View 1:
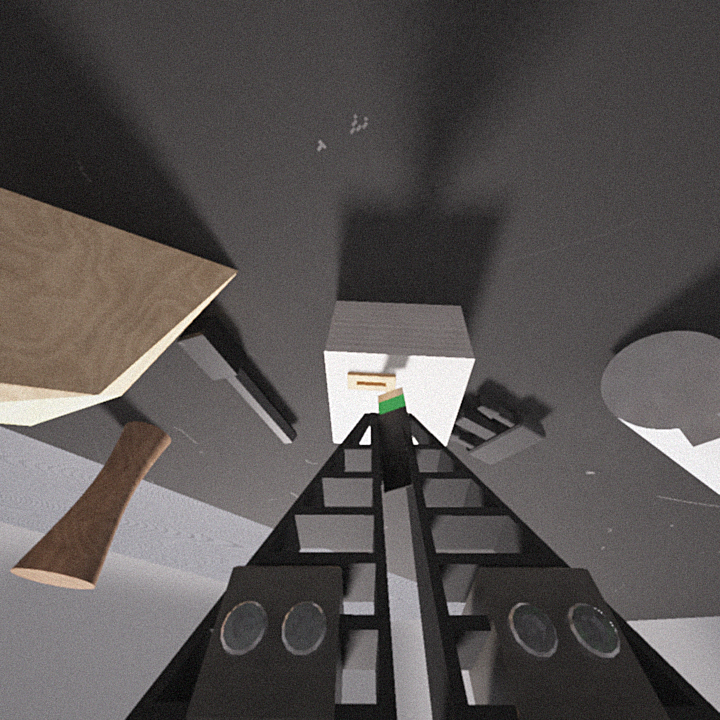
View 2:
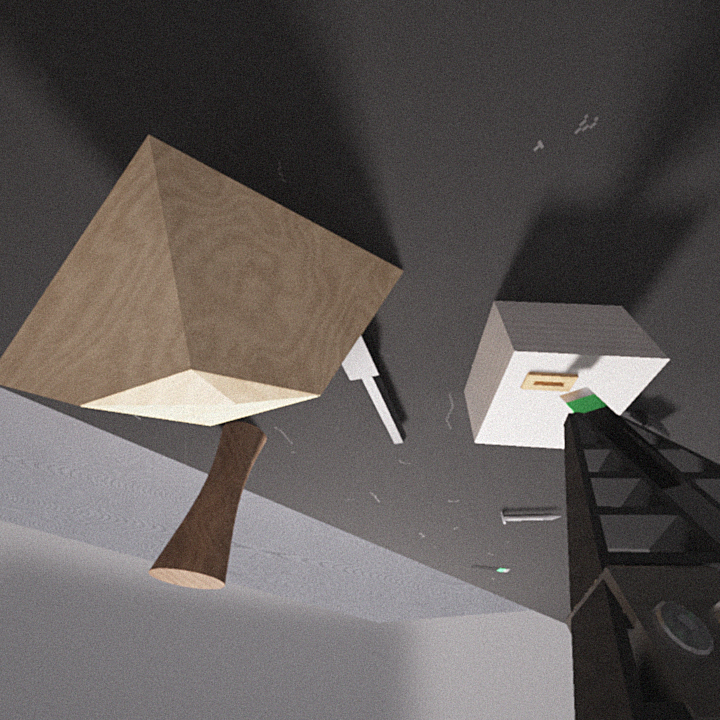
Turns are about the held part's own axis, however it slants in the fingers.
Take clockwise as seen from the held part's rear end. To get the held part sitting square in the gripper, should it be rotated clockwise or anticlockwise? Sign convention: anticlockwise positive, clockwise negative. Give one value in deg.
-24
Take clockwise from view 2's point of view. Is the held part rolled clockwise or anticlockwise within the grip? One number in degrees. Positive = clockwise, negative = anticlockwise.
-24
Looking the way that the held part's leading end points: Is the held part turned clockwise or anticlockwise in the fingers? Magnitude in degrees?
Anticlockwise, 24°
